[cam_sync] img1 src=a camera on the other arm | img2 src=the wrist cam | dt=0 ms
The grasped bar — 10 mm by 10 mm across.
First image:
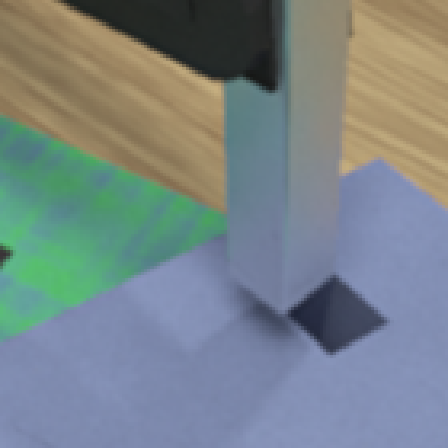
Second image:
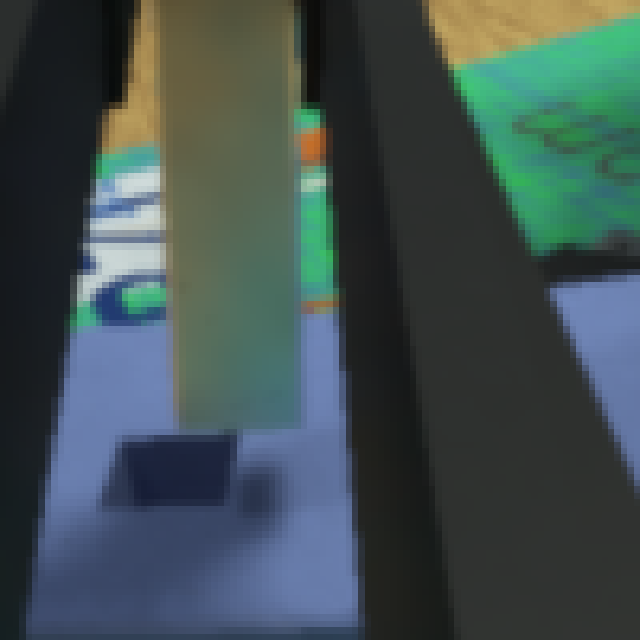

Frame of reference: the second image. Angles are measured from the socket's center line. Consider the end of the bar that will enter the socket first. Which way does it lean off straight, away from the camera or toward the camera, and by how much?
Away from the camera, 3°
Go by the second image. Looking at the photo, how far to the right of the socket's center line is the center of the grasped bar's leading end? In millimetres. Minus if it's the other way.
6.8
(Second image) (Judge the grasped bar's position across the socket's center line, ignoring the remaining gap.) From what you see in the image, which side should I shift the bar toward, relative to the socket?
The left
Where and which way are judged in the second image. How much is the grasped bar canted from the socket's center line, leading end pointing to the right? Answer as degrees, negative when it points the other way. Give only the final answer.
-7
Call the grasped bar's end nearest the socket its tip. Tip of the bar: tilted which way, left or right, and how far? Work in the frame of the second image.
7° to the left
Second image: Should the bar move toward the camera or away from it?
away
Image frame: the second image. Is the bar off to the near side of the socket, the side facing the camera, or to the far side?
near
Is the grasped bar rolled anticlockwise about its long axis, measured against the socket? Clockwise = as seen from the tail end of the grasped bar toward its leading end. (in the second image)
yes
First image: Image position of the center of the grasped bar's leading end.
(281, 272)
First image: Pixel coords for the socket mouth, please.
(333, 313)
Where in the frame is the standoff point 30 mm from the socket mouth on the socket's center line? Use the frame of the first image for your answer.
(371, 143)
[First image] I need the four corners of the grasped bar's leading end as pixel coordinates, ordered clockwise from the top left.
(225, 272), (279, 231), (336, 271), (282, 315)
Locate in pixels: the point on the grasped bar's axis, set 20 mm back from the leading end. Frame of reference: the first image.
(282, 161)
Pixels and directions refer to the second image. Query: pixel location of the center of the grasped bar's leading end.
(240, 395)
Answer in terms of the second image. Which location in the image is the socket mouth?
(170, 470)
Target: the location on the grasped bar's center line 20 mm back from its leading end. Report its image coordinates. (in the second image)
(231, 179)
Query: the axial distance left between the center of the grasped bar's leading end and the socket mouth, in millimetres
9.6
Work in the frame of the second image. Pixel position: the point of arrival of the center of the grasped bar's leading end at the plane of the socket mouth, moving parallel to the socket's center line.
(258, 488)
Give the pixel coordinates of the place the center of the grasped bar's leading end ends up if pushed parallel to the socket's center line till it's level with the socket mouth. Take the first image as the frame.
(272, 322)
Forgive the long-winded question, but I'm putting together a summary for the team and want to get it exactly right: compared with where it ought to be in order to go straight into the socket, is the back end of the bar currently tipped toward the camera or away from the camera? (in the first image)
Toward
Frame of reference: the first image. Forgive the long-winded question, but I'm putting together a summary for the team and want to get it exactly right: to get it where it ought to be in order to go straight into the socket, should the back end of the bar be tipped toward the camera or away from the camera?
Away
